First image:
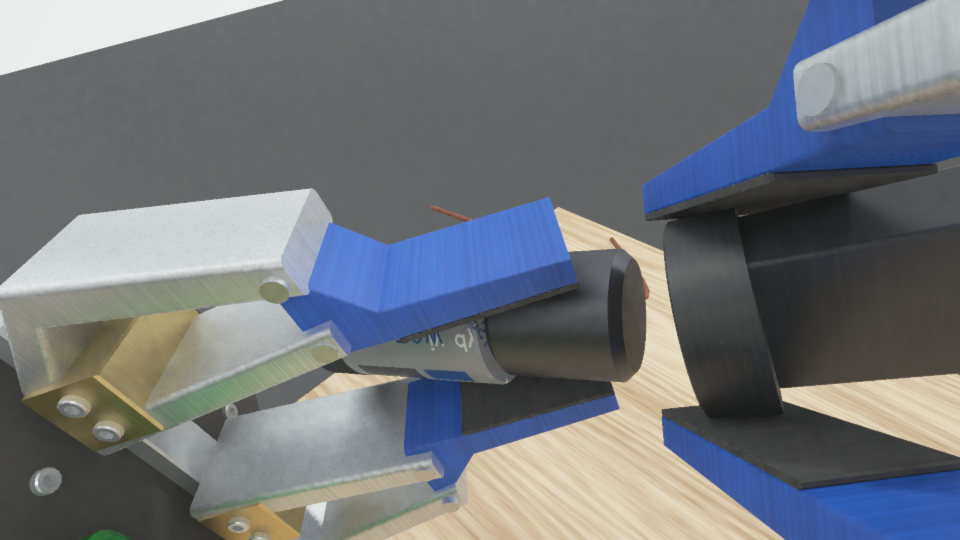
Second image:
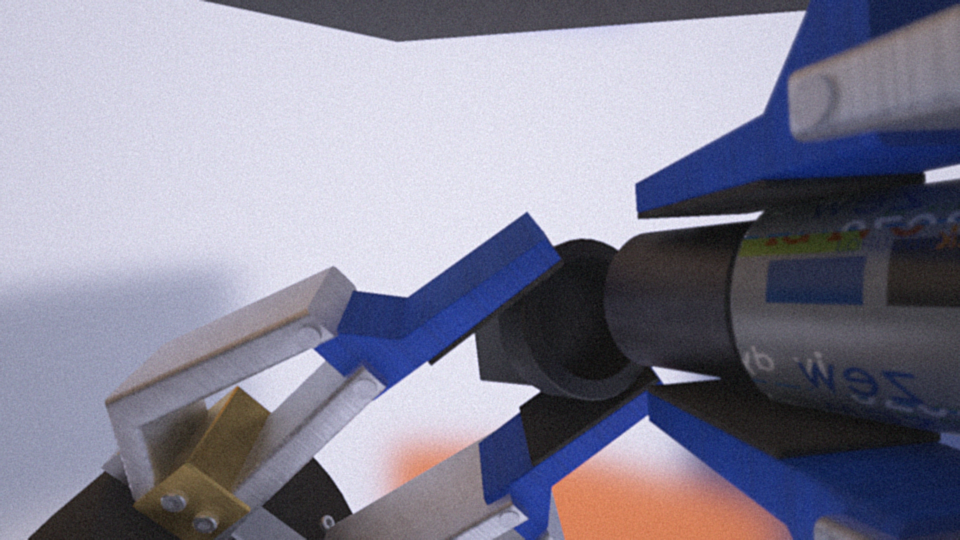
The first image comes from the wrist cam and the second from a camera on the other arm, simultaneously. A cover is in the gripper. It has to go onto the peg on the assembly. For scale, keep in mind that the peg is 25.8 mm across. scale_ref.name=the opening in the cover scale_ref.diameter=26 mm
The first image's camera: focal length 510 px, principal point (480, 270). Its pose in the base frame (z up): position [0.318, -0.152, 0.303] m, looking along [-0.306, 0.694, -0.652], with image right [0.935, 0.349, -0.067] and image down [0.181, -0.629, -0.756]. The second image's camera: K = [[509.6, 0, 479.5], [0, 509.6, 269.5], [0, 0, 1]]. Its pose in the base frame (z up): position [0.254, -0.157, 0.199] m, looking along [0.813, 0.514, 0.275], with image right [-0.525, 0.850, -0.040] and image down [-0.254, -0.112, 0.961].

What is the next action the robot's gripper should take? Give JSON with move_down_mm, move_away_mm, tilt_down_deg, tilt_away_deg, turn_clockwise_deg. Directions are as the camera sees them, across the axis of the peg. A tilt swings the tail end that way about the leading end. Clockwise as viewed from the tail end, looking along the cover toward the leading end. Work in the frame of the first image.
{"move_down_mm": -0.4, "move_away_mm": 5.5, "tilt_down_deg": 10, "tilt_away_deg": 1, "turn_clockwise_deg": 0}
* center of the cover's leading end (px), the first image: (690, 317)
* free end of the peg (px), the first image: (635, 314)
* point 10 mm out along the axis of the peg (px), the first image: (691, 314)
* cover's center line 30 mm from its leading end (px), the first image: (907, 283)
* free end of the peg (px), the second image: (644, 298)
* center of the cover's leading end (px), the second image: (593, 317)
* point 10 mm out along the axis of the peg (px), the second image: (607, 297)
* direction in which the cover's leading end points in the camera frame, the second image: [0.41, -0.15, -0.90]
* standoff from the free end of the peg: 10 mm
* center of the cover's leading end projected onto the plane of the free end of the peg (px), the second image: (631, 319)
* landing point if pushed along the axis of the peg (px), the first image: (629, 316)
